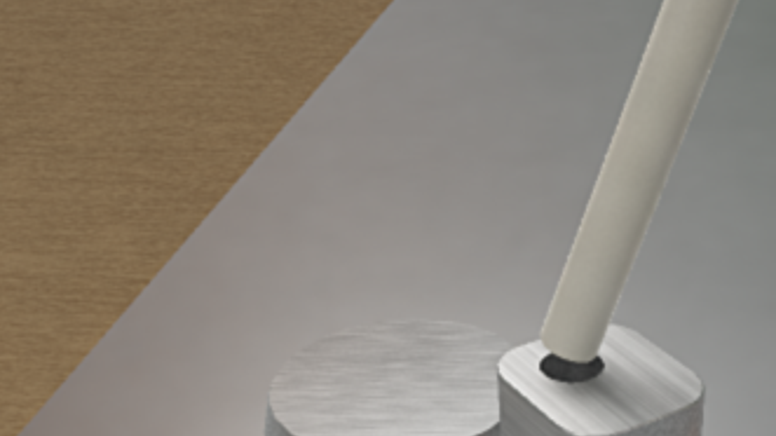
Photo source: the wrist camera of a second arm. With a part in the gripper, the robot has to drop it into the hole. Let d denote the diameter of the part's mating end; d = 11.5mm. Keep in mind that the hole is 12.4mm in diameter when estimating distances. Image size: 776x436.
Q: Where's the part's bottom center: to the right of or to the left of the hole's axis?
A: Left
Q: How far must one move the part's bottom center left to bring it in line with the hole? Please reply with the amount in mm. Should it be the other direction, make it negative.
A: -0.8
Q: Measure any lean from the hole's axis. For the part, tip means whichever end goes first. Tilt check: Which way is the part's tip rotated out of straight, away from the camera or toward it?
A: The tip is rotated 7° toward the camera.
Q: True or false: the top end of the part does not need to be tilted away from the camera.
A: True
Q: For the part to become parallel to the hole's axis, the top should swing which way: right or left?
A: Left
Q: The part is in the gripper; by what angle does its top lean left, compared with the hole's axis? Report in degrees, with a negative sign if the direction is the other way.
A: -20
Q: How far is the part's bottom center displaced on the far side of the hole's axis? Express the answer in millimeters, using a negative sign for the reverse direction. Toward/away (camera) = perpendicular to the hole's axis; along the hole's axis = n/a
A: 0.9
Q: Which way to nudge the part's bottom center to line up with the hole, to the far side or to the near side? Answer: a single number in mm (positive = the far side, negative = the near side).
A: -0.9
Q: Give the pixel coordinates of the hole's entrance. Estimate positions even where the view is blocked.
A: (571, 365)
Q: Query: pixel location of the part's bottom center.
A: (567, 348)
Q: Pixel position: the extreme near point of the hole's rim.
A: (572, 382)
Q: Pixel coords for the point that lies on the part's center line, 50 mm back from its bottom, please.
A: (664, 95)
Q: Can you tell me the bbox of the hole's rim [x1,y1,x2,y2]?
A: [539, 348, 604, 382]
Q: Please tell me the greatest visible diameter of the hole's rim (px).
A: 65 px
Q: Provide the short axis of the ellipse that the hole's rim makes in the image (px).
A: 34 px
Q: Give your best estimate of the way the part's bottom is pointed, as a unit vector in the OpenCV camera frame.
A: [-0.34, 0.85, 0.41]
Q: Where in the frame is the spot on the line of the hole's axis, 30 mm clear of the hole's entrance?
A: (569, 219)
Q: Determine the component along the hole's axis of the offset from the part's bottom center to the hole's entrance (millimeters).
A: 3.2 mm
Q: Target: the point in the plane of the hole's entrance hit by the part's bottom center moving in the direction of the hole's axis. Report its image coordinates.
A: (567, 363)
